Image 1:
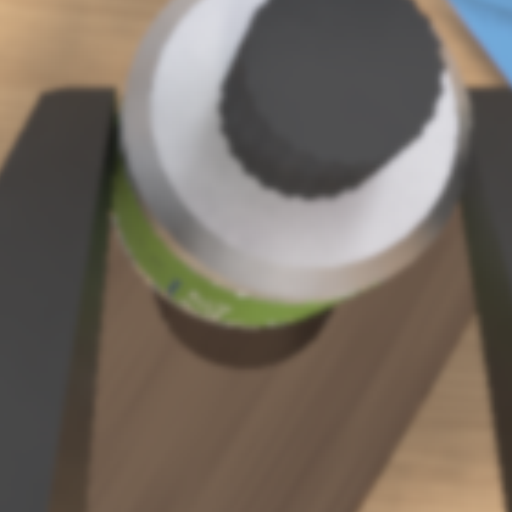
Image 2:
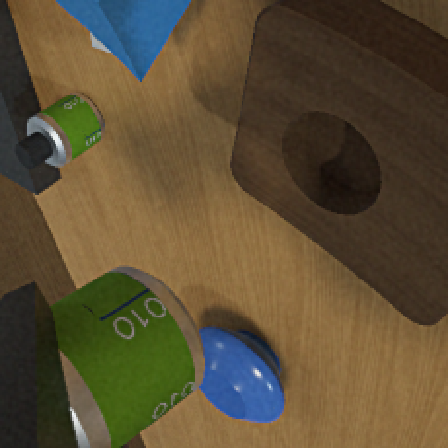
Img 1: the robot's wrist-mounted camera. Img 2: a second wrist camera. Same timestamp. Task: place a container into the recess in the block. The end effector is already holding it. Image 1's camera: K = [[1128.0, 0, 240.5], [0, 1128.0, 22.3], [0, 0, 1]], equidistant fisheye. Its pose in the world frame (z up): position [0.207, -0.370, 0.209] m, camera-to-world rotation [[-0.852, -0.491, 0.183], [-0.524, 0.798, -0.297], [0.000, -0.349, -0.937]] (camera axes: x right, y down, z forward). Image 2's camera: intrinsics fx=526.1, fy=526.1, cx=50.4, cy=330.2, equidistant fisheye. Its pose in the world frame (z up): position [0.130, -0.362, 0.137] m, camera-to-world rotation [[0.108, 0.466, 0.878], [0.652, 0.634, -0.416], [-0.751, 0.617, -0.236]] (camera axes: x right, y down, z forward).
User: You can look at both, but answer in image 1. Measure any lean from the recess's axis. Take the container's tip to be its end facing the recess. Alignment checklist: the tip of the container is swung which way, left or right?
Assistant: left

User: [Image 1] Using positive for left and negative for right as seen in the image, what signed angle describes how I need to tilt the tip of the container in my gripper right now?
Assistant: -9°
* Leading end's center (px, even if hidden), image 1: (246, 190)
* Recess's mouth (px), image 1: (245, 276)
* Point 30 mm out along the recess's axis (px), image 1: (246, 246)
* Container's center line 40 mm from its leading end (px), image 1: (341, 68)
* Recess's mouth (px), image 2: (329, 164)
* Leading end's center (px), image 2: (159, 326)
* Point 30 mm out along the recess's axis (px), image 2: (266, 225)
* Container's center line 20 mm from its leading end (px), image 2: (76, 381)
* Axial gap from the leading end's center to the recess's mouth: 66 mm
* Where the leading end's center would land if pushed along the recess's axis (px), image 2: (330, 165)
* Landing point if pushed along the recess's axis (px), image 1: (244, 276)

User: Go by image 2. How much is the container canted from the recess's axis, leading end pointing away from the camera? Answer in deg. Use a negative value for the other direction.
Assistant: 6

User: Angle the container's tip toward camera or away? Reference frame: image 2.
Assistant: toward

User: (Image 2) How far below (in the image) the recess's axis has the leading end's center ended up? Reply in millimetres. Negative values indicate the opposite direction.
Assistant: 0
